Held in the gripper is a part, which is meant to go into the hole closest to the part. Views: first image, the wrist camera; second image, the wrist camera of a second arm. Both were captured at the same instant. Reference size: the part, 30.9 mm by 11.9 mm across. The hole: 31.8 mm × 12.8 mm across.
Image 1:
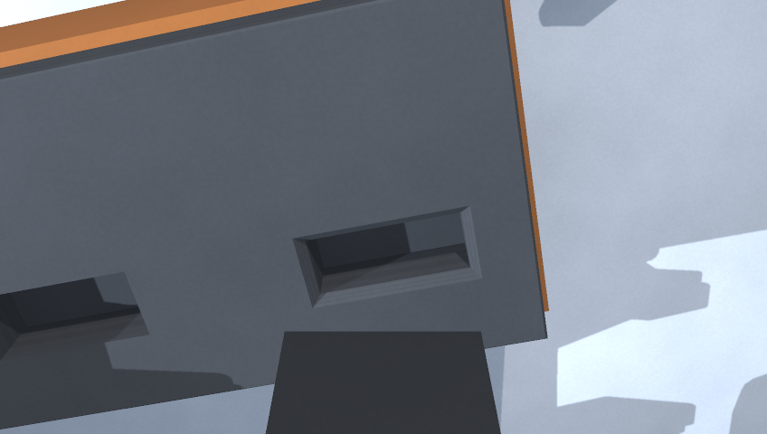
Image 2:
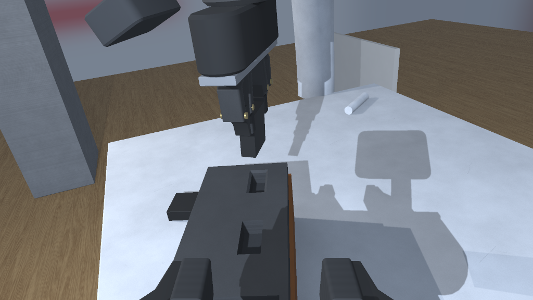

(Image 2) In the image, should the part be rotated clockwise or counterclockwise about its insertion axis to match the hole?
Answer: counterclockwise
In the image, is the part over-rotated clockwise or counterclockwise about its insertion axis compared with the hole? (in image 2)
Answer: clockwise
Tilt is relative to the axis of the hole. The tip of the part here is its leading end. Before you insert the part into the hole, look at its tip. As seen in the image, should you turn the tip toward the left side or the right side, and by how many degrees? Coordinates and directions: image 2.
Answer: The right side, 3 degrees
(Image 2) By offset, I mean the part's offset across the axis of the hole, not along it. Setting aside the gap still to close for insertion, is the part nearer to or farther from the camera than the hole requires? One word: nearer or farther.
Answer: nearer
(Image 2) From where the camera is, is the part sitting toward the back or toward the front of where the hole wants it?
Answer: front
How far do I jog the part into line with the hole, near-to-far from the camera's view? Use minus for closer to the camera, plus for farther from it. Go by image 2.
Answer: +1.3 mm
